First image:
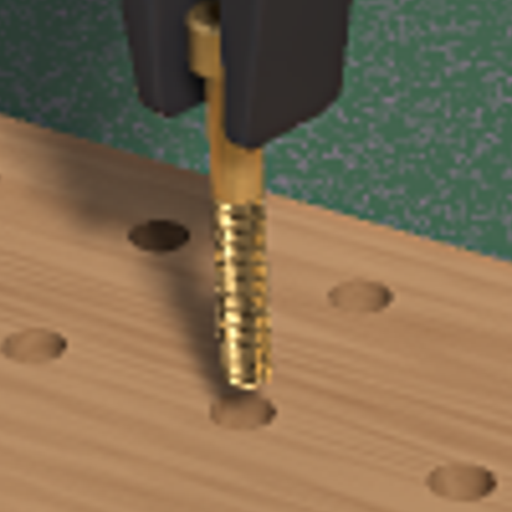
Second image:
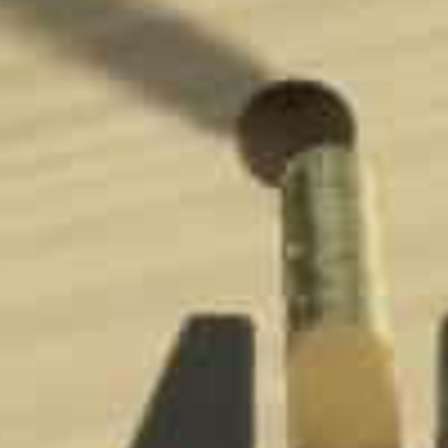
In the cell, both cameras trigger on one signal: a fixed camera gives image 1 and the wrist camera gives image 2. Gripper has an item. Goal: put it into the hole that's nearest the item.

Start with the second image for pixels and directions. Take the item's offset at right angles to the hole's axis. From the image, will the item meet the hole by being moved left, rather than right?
Yes

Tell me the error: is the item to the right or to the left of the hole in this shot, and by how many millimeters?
To the right, 1.4 millimeters

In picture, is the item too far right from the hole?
Yes

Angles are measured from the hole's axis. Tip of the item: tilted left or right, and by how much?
Right by 2.9°

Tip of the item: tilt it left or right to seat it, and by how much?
Left by 2.9°

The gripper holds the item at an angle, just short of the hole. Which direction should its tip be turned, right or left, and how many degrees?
Left, 2.9 degrees

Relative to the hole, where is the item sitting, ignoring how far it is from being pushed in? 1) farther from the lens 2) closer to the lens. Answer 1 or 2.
1
